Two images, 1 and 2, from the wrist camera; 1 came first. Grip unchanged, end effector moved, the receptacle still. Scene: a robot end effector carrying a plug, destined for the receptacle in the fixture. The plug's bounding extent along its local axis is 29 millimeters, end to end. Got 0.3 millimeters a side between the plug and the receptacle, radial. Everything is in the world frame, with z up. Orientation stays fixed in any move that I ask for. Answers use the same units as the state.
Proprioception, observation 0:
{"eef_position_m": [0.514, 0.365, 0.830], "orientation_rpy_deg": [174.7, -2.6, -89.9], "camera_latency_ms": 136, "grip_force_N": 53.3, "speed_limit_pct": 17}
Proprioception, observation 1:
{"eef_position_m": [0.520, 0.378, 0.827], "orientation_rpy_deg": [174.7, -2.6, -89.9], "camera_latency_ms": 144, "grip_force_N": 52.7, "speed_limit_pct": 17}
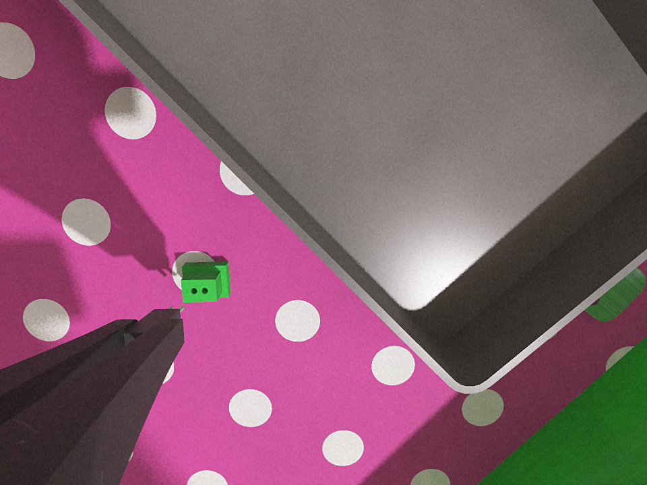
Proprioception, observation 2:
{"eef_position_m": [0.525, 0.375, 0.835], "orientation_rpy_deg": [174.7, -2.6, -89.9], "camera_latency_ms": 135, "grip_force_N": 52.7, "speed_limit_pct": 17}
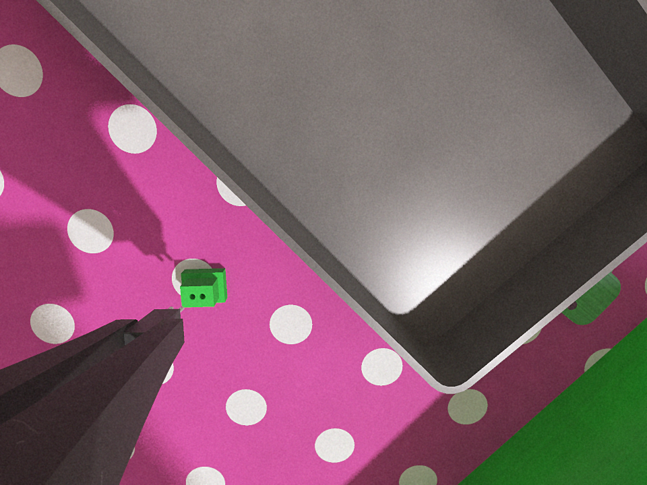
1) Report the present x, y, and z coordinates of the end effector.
[0.525, 0.375, 0.835]
